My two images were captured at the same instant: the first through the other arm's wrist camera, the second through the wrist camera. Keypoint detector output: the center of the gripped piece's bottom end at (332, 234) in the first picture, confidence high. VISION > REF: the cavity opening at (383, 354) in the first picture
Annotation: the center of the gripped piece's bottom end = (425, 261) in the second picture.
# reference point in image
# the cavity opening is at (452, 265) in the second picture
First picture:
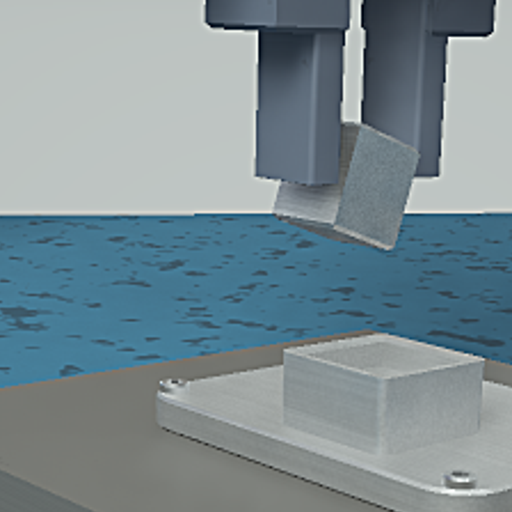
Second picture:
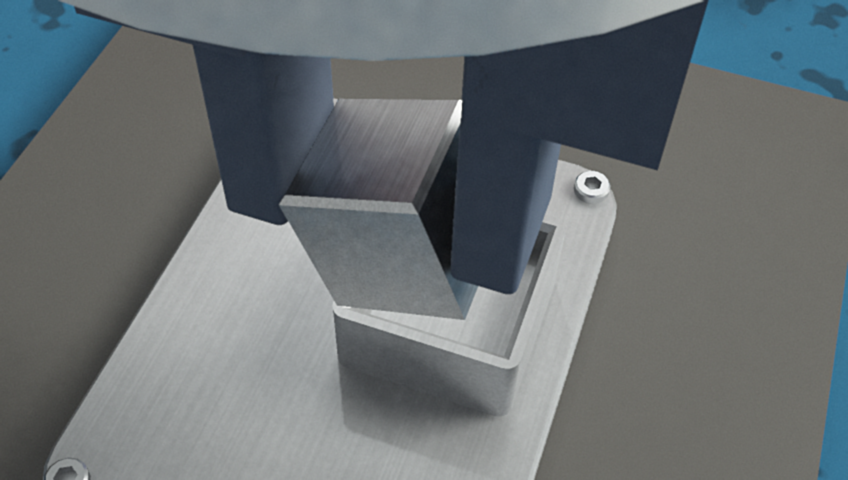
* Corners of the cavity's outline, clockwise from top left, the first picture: (297, 350), (383, 336), (470, 358), (384, 374)
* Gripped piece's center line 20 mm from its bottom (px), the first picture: (359, 134)
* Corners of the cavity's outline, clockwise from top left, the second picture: (406, 188), (548, 229), (504, 352), (350, 304)
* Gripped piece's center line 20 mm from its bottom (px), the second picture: (373, 149)
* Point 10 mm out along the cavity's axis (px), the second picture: (455, 225)
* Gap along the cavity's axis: 21 mm
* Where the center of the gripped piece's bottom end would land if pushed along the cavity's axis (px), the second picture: (422, 347)
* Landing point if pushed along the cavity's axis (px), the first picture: (327, 340)
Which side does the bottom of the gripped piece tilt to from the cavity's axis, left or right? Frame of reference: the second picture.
Right
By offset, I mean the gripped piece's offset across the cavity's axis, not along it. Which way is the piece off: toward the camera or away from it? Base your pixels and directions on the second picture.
Toward the camera, 15 mm.
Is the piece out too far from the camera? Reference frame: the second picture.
No
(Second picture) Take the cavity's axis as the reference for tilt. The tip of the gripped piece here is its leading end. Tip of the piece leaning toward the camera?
Yes
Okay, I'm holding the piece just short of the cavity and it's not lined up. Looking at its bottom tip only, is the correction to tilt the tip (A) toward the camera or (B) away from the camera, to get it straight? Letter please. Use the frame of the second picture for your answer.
B
